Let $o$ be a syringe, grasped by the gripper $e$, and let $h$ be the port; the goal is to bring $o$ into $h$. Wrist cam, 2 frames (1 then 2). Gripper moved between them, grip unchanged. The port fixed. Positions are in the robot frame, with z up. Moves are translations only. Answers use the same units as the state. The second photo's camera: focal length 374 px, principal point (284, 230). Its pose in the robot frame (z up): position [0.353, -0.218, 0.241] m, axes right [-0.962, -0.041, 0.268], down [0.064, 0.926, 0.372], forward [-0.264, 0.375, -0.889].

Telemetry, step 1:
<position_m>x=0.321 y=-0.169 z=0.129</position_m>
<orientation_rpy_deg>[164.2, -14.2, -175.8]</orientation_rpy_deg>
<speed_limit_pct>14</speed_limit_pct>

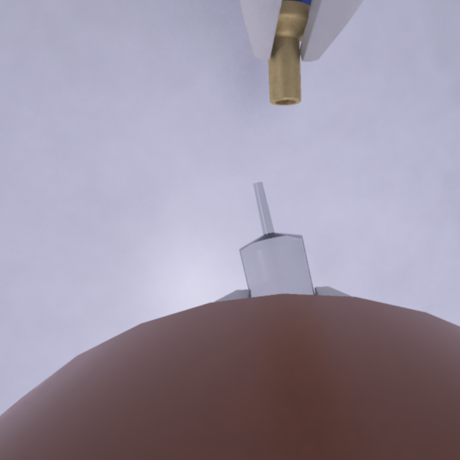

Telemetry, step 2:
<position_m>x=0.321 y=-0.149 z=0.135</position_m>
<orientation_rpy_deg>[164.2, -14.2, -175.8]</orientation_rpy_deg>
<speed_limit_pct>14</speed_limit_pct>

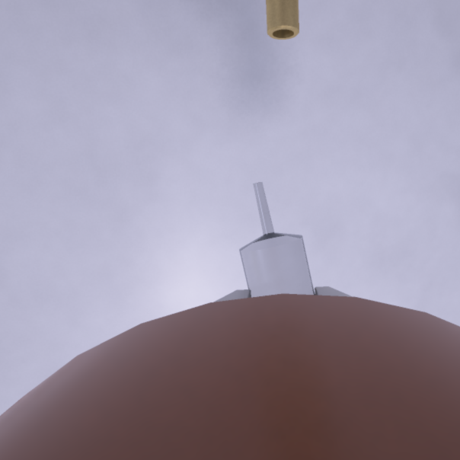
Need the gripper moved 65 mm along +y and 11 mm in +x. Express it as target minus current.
x=0.011 y=0.065 z=0.000
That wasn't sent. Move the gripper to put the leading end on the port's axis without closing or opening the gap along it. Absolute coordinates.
x=0.311 y=-0.150 z=0.137
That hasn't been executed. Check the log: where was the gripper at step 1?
x=0.321 y=-0.169 z=0.129
